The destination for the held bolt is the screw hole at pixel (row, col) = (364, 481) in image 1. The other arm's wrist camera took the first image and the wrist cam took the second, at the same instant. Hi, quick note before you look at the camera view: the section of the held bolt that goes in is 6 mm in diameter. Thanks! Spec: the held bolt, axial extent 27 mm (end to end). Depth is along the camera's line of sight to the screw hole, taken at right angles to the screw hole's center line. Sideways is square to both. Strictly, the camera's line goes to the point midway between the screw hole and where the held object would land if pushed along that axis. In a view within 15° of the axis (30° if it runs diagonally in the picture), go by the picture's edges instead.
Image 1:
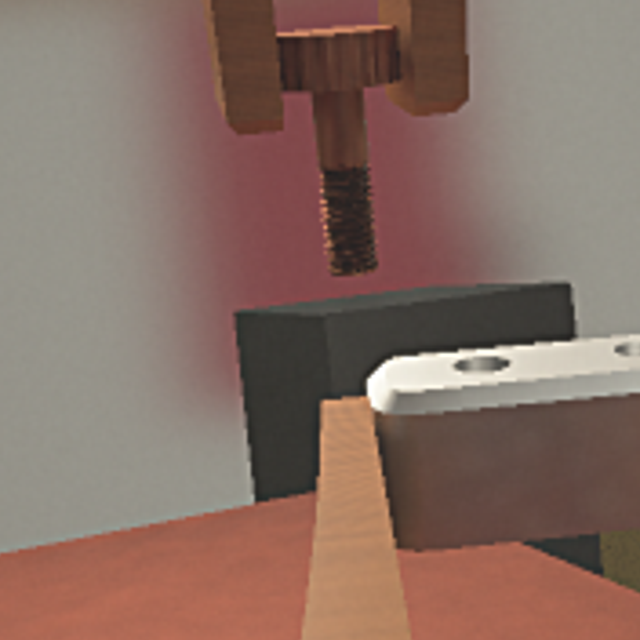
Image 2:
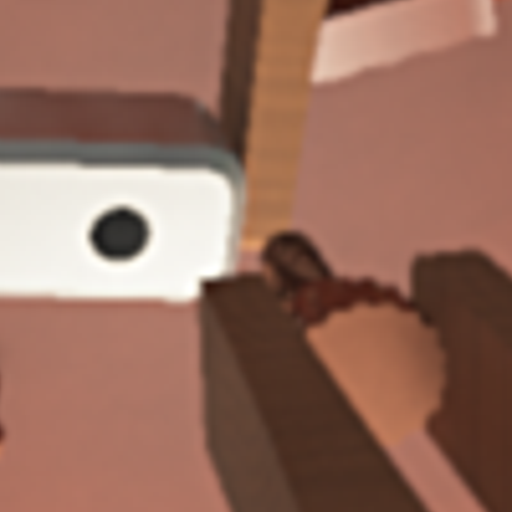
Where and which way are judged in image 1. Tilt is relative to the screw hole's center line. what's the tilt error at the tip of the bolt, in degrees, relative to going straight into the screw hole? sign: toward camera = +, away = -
-3°
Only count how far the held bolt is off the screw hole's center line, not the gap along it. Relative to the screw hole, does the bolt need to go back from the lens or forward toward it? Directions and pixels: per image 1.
Back from the lens, 6.1 mm.
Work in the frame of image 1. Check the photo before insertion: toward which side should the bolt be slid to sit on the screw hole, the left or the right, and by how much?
The right, 14.2 mm
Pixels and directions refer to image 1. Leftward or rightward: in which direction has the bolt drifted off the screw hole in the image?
Leftward
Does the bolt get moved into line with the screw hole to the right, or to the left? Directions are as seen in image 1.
right
